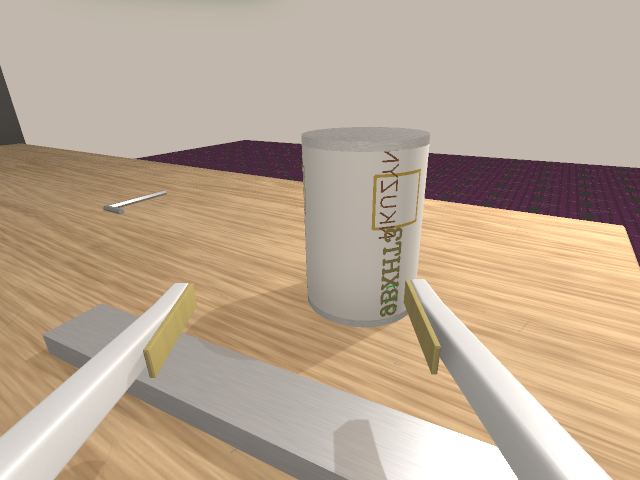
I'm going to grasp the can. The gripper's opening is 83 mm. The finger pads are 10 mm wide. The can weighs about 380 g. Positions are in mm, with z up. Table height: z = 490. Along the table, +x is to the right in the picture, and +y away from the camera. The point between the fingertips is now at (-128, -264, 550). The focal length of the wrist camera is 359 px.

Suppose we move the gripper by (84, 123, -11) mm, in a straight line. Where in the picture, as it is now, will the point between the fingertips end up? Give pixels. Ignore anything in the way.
(424, 215)

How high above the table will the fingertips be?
48 mm

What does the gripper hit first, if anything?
The can

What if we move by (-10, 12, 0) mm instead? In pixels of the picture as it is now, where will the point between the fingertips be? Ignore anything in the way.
(278, 278)

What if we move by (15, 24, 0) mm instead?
(335, 265)
